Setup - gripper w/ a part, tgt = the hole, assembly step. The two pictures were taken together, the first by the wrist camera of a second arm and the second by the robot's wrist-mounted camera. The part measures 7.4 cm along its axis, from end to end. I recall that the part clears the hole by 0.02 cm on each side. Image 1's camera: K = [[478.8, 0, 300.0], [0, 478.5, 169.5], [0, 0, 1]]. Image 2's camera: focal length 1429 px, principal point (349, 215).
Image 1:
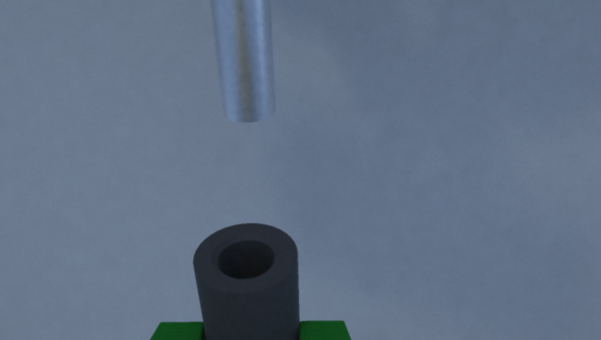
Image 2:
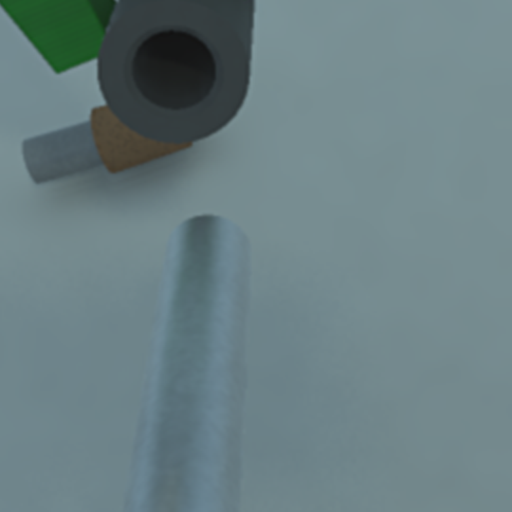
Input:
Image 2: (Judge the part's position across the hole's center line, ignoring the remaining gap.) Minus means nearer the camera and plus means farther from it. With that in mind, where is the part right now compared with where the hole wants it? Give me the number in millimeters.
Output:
+10.3 mm
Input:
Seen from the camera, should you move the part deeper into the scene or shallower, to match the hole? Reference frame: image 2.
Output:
Shallower
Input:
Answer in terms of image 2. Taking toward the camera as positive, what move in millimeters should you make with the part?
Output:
10.3 mm
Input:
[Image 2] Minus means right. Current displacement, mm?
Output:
-5.8 mm
